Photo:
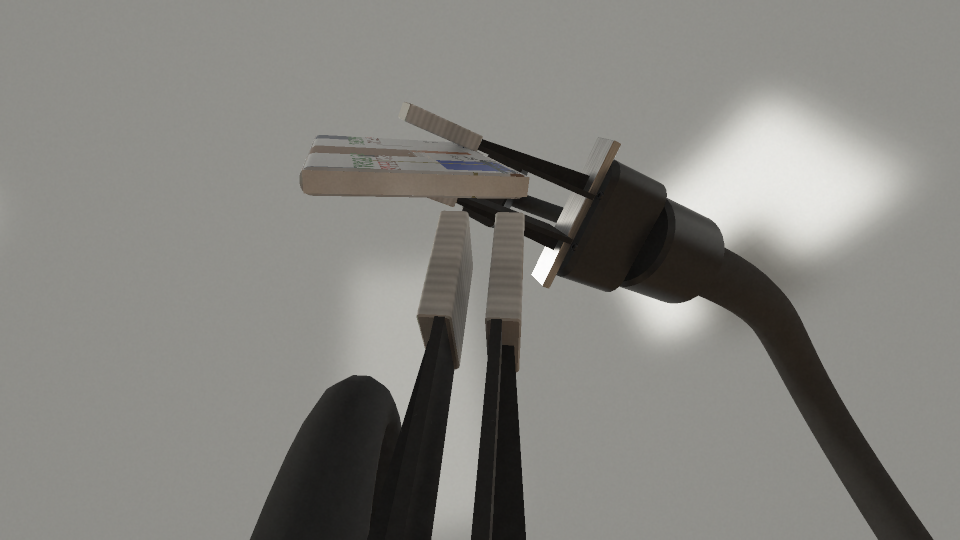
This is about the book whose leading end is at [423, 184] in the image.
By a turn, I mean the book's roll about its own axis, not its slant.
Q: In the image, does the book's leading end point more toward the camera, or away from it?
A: Toward
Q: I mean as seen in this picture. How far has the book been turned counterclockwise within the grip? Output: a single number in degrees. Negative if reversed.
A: 19
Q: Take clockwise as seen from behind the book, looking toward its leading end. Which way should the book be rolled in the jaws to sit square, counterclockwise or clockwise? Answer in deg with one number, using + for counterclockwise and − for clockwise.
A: 19
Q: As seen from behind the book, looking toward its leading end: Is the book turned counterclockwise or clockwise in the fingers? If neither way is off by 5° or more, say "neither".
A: Clockwise
